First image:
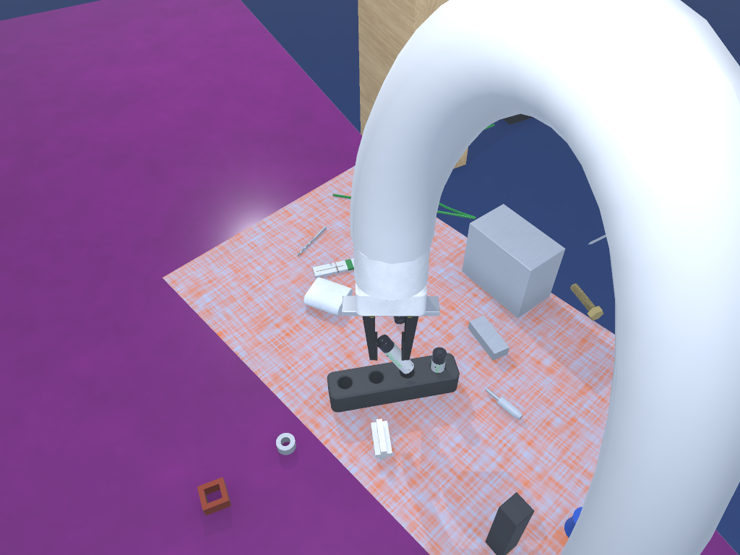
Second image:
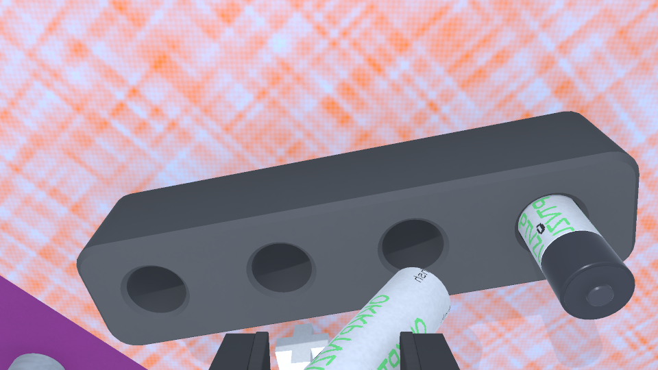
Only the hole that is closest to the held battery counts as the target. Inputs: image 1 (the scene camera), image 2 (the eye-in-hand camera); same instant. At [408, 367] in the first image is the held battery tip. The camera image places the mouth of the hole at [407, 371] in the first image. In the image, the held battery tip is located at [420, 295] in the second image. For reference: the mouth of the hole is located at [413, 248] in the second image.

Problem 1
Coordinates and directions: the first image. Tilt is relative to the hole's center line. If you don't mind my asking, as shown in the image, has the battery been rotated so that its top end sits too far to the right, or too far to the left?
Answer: Its top end sits 32.8° too far to the left.
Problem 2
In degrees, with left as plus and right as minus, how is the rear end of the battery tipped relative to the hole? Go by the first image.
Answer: +32.8°
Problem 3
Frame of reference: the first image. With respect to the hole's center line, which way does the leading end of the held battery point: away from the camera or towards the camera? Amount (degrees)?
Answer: towards, 1.4°
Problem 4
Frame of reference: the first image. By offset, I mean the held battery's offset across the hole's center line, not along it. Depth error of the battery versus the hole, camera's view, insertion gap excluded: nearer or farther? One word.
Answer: nearer
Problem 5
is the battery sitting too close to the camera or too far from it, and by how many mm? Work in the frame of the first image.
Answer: too close to the camera, 3.9 mm
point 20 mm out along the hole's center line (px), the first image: [408, 360]
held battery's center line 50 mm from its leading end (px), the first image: [381, 340]
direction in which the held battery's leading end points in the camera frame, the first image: [0.54, 0.62, 0.57]
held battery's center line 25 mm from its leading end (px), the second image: [365, 361]
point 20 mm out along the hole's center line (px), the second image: [426, 304]
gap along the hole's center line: 12.5 mm
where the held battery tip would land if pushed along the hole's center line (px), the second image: [412, 261]
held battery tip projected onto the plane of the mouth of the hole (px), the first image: [407, 374]
